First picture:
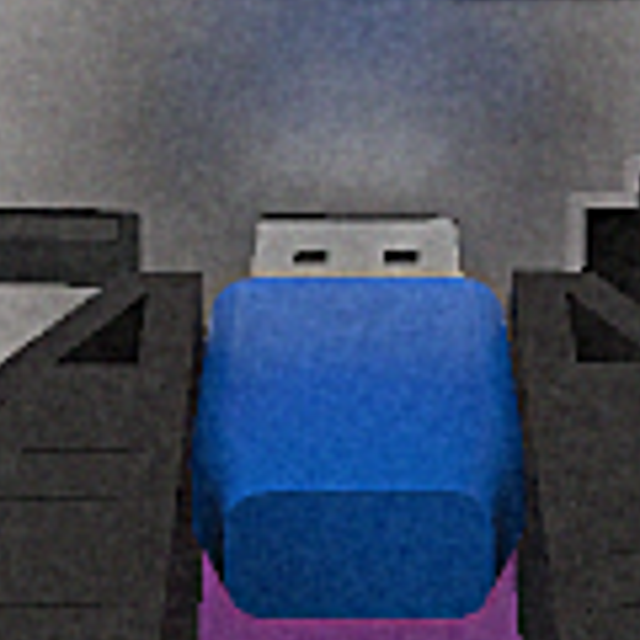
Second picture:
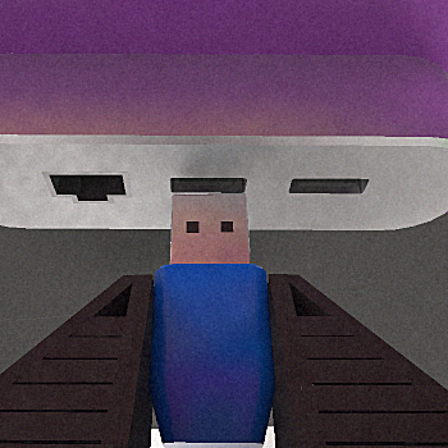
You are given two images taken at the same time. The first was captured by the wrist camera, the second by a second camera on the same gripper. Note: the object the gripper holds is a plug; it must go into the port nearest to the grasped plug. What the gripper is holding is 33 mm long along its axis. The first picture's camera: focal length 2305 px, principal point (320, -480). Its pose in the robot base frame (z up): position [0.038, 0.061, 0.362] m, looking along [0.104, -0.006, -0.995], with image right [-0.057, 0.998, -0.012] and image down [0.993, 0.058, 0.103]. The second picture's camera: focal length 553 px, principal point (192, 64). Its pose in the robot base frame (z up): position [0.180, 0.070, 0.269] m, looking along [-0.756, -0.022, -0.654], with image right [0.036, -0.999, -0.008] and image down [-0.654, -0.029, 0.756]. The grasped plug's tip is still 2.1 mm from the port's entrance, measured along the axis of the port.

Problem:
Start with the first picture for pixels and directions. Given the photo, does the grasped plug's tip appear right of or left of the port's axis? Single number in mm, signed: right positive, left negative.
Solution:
0

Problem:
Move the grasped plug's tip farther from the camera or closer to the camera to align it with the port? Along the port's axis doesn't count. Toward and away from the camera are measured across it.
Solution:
Farther

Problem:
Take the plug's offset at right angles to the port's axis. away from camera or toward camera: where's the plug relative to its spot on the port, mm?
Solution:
toward camera, 1 mm

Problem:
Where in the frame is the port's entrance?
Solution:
(358, 254)

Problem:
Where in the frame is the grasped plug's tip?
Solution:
(356, 254)

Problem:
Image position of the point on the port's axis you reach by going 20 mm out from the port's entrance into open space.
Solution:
(360, 412)

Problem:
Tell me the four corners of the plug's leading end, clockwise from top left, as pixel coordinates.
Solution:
(257, 218), (454, 218), (454, 289), (258, 289)

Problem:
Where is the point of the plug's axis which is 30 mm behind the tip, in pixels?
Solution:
(358, 516)

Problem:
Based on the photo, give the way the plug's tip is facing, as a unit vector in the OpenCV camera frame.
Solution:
[0.01, -0.10, 0.99]

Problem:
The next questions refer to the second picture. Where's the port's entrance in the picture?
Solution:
(208, 185)

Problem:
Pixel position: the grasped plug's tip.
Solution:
(209, 200)

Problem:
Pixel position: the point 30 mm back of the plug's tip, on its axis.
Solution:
(212, 414)

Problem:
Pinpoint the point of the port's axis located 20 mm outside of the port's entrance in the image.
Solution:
(209, 312)

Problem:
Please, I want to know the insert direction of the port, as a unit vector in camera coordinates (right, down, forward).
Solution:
[0.01, -0.76, 0.65]

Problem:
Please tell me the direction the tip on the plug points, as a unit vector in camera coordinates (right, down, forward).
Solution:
[0.01, -0.76, 0.65]

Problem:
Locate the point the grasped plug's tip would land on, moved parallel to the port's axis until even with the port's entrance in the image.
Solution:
(209, 188)

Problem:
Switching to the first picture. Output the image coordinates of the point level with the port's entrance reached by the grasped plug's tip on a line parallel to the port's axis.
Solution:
(356, 239)

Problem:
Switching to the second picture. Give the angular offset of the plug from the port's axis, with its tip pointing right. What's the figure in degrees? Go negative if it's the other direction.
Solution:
0

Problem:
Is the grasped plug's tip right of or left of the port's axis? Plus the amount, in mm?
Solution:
0 mm
